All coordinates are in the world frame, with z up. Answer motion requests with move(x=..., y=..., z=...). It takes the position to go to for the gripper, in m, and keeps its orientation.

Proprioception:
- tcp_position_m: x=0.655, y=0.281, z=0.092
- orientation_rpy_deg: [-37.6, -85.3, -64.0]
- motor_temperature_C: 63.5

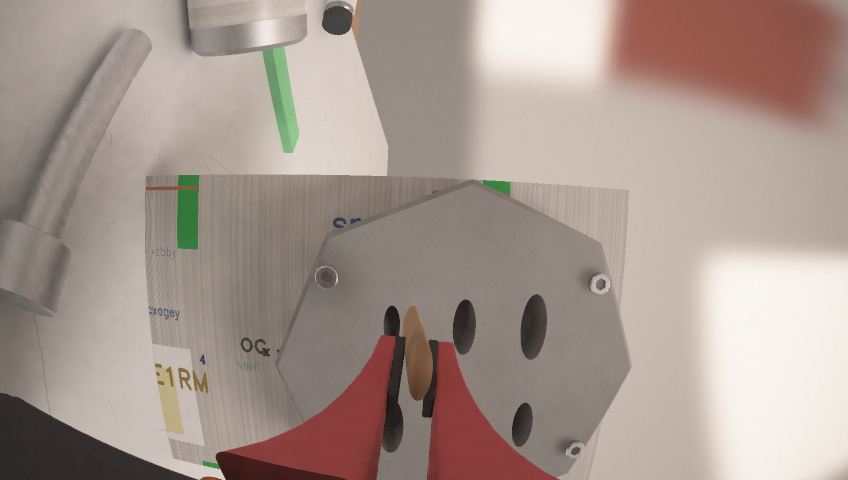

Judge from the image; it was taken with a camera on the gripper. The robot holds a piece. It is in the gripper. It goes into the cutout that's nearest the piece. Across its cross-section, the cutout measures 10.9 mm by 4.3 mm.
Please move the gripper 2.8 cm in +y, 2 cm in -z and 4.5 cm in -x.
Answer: move(x=0.610, y=0.309, z=0.072)
